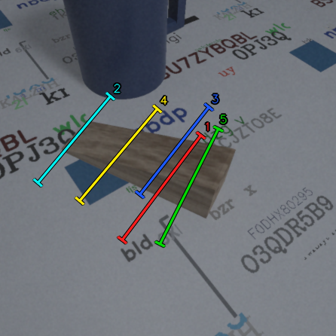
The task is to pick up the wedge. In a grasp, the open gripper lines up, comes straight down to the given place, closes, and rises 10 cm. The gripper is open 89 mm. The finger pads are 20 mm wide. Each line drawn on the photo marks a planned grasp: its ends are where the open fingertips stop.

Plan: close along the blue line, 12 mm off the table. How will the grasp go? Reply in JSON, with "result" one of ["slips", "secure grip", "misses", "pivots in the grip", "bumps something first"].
{"result": "secure grip"}
